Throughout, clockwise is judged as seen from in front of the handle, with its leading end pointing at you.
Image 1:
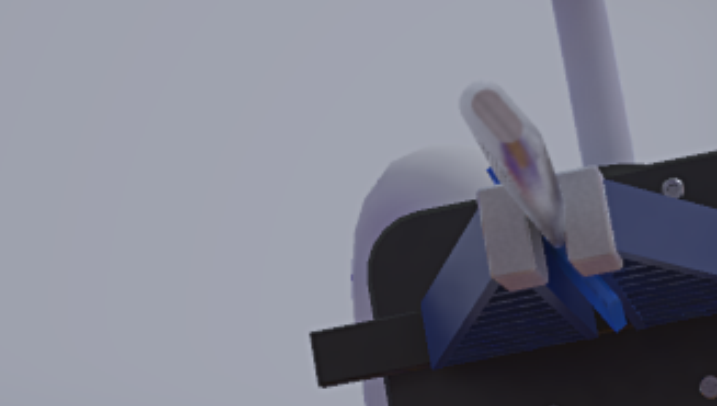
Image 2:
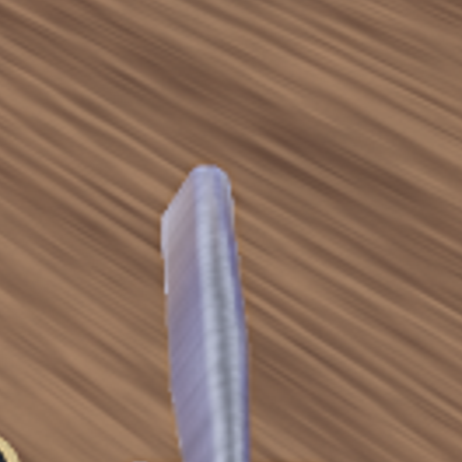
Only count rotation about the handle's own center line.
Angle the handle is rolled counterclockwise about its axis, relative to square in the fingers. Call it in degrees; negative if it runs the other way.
30.4
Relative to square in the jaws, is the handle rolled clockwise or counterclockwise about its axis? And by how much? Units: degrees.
counterclockwise, 30.4°
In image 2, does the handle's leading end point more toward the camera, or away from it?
away
